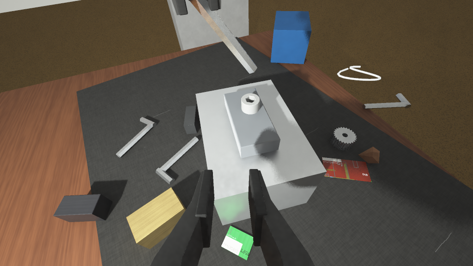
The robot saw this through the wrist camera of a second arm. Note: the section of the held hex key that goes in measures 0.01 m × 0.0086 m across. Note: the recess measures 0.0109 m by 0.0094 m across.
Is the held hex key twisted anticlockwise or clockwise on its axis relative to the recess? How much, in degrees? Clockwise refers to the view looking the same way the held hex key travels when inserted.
Can't tell exactly from this view: probably between 20° clockwise and 18° anticlockwise. A closer look or another angle would help.
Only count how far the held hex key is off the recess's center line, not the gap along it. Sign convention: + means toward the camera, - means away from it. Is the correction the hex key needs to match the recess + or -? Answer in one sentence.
The correction is -.
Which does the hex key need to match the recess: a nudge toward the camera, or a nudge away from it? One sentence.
It needs a nudge away from the camera.
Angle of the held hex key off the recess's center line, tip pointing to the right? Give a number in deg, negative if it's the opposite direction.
32
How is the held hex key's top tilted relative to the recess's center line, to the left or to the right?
left
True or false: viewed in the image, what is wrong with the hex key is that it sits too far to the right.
True
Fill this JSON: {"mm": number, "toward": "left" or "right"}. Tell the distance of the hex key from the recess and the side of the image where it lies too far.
{"mm": 2.0, "toward": "right"}
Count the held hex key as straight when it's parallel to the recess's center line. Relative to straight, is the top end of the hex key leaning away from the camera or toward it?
It leans 10 degrees toward the camera.
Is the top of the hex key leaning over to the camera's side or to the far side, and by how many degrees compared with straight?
To the camera's side, 10 degrees.
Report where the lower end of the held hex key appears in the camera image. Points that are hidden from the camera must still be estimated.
x=253, y=69
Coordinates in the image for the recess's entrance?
x=250, y=99
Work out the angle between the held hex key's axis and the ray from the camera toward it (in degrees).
55°
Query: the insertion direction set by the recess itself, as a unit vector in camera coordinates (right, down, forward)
[0.05, 0.64, 0.77]
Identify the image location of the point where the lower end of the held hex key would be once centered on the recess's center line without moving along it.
x=250, y=67
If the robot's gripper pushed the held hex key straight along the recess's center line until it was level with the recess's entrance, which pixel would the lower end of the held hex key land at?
x=252, y=101
